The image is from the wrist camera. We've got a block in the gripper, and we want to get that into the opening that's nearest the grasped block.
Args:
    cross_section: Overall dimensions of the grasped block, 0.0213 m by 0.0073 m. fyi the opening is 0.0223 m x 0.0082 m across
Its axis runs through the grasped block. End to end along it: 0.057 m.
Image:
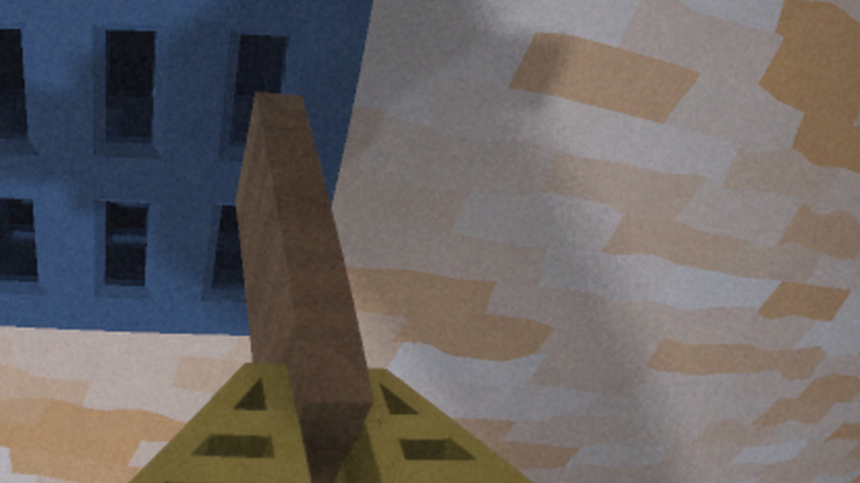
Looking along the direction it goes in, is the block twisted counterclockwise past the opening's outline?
No.
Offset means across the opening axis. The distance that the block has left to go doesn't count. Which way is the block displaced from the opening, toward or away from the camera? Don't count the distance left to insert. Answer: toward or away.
away
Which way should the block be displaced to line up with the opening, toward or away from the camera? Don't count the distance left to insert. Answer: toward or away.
toward
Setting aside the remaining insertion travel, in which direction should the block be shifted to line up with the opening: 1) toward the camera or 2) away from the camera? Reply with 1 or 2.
1
